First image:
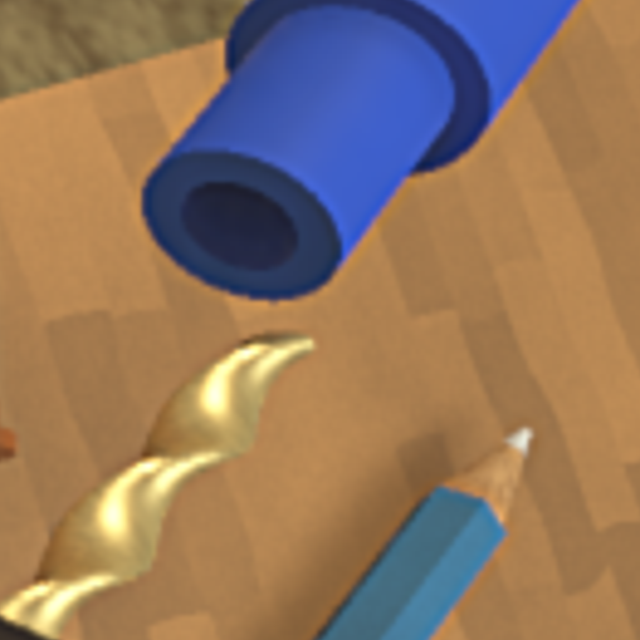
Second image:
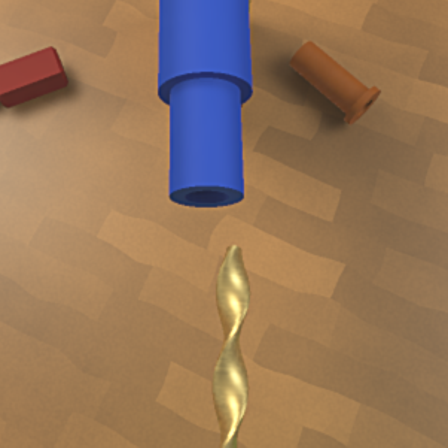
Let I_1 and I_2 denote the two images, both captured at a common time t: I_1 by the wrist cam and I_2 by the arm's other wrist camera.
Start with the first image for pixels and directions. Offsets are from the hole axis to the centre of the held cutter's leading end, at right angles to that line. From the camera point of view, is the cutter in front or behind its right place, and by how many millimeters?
In front, 1.2 mm
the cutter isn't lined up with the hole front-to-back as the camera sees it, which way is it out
forward, toward the camera
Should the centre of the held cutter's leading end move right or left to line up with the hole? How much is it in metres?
left, 0.0054 m
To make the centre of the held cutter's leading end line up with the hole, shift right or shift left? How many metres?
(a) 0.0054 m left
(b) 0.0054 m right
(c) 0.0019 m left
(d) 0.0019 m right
a
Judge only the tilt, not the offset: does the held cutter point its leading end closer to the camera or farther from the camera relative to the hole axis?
farther
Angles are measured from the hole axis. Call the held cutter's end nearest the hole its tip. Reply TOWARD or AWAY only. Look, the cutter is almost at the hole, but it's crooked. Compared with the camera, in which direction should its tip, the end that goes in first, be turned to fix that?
TOWARD
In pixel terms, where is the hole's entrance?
(238, 226)
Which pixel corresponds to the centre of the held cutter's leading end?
(275, 348)
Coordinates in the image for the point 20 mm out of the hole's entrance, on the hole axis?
(89, 416)
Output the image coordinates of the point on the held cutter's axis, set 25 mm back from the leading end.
(61, 593)
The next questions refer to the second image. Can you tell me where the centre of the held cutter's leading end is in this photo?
(234, 249)
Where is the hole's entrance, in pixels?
(206, 197)
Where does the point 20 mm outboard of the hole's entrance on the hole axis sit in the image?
(208, 337)
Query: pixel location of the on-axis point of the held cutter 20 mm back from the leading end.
(229, 407)
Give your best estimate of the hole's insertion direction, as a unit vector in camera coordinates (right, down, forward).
[0.02, -0.90, 0.44]
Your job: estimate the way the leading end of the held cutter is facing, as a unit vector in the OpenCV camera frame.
[0.07, -0.90, 0.43]
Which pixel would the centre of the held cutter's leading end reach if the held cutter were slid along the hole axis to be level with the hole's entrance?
(232, 188)
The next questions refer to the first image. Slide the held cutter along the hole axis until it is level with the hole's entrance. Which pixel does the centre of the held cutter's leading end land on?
(336, 264)
